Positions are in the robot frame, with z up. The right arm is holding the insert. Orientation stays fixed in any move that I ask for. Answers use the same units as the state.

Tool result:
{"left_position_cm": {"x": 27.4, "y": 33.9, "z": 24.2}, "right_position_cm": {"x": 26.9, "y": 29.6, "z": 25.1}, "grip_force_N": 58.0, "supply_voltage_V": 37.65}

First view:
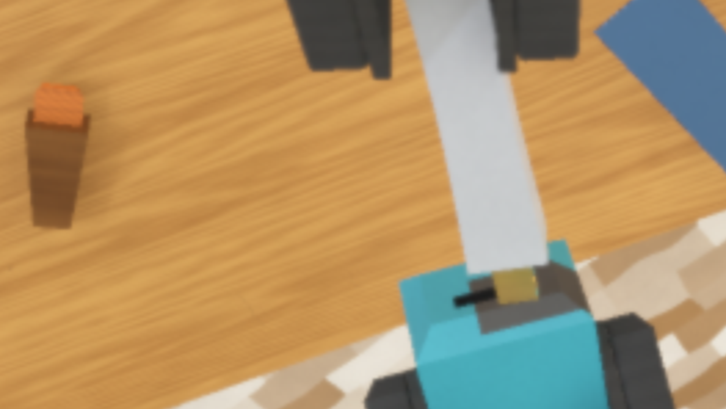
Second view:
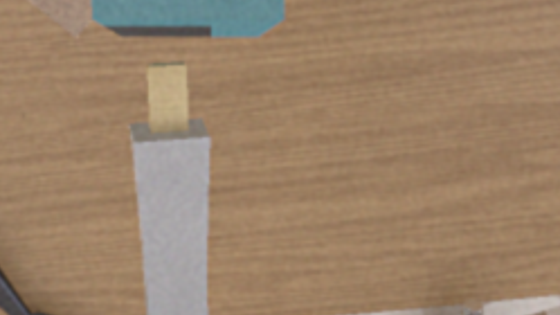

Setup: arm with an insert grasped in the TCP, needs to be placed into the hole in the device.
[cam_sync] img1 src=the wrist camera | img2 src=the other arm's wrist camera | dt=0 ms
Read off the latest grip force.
58.0 N
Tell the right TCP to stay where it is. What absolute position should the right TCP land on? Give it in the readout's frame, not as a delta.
{"x": 26.9, "y": 29.6, "z": 25.1}
